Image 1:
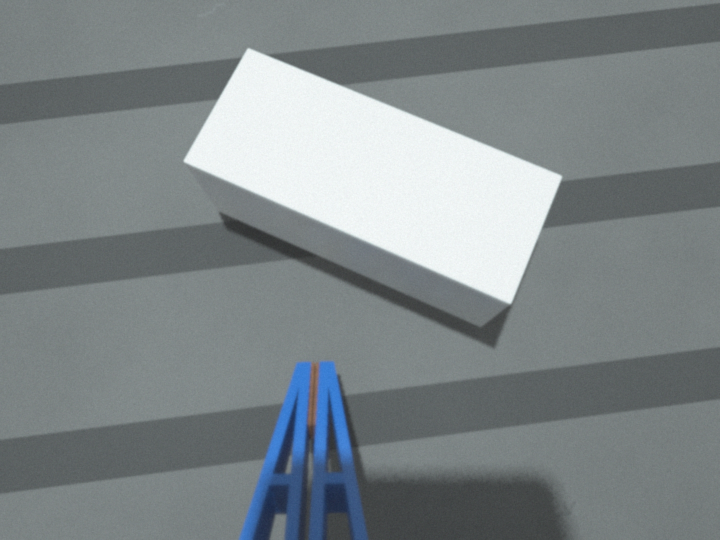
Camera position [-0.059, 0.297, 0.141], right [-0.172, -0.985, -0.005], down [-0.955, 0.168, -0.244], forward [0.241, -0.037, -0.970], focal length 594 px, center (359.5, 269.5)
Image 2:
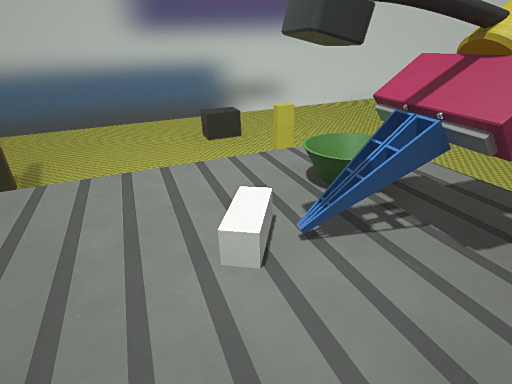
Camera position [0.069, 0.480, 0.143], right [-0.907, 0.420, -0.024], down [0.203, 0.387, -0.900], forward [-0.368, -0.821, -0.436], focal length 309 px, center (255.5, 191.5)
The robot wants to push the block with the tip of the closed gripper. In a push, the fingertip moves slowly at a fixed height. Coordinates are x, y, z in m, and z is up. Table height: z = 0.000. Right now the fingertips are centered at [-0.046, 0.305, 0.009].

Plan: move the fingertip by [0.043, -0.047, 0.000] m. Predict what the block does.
It slides, and turns counterclockwise by about 45° (seen from above).

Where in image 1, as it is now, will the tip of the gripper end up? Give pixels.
[484, 158]
